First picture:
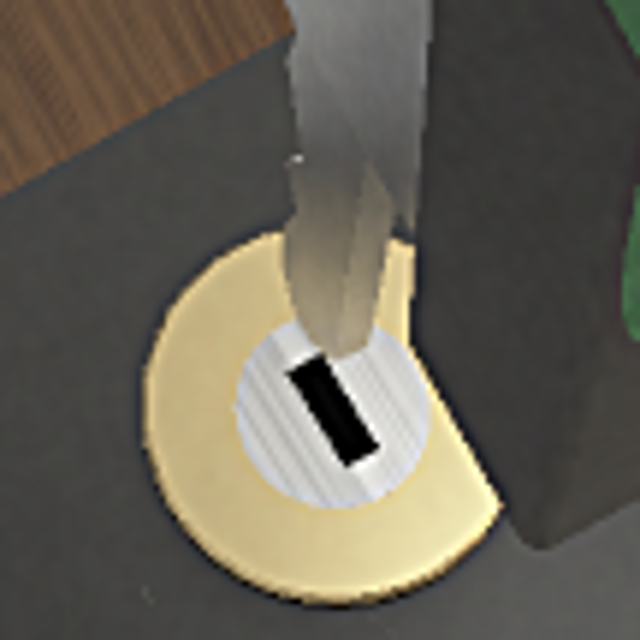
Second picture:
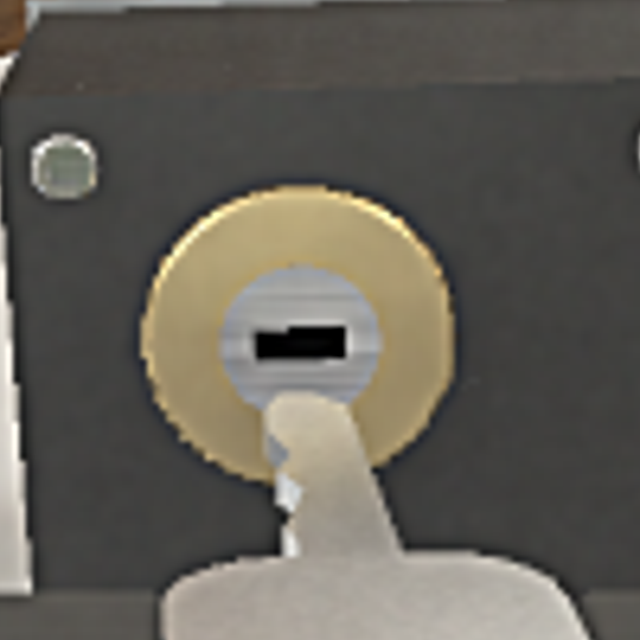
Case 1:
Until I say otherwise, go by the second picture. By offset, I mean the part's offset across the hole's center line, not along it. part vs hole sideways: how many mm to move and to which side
0.6 mm, right
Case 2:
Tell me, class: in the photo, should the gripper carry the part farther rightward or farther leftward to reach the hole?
It should carry it farther rightward.
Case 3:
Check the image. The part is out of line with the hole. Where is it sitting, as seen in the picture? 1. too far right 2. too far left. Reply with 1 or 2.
2
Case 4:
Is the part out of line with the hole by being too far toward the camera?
No
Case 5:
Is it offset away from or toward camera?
Away
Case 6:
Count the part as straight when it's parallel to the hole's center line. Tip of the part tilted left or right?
Left
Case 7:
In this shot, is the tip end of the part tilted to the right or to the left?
It's tilted to the left.
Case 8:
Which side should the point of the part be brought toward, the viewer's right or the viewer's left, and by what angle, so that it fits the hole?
The viewer's right, 5°
